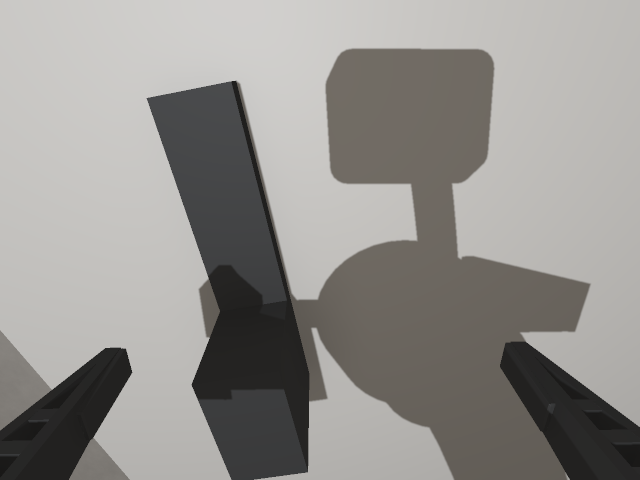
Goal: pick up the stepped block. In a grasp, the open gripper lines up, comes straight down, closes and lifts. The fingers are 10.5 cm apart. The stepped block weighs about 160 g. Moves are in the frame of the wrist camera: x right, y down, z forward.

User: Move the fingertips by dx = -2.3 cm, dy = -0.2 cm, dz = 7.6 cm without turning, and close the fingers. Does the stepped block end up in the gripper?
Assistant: No.

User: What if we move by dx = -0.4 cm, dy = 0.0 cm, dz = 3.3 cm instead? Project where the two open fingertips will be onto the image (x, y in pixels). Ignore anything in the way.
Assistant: (164, 331) and (448, 327)

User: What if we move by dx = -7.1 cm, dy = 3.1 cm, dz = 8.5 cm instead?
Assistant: (73, 368) and (282, 365)
